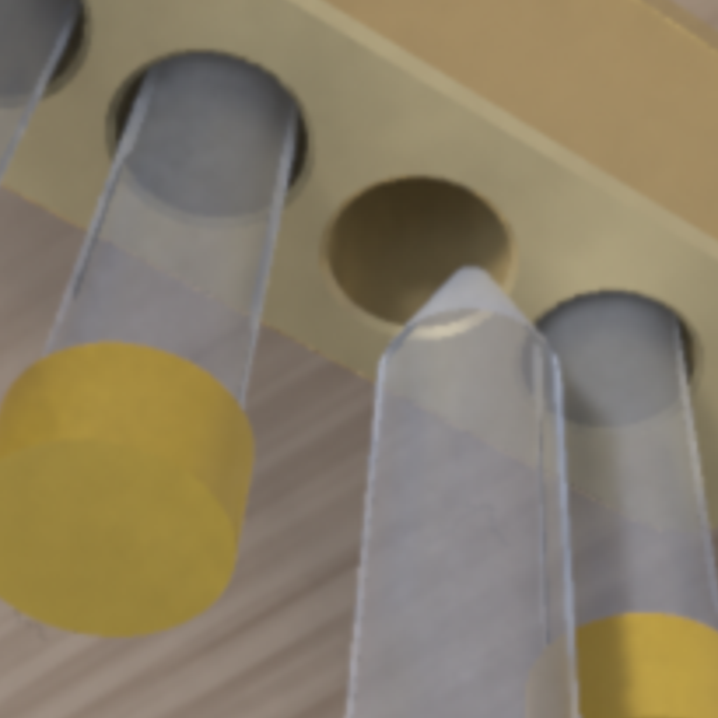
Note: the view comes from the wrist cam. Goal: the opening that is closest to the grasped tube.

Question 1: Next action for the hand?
Move the grasped tube 4.8 mm to the left and 4.9 mm away from the viewer. Then guide it straight in.
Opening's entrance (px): [419, 259]
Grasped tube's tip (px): [471, 284]
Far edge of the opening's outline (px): [416, 332]
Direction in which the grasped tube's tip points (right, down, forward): [0.00, -0.56, 0.83]
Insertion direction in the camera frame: [0.00, -0.56, 0.83]
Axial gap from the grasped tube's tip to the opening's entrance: 10.3 mm
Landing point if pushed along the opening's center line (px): [472, 218]
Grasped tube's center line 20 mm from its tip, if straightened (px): [468, 439]
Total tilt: 0°
